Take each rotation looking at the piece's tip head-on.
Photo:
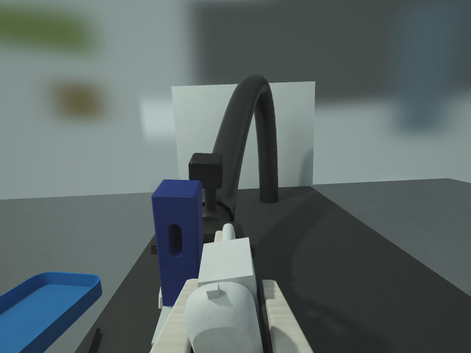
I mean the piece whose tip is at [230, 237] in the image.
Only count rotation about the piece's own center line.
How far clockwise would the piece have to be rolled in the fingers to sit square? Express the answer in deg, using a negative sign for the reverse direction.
-11.2
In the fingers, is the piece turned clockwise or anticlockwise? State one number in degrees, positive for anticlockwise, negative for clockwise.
-11.2
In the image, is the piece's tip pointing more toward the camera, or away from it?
away
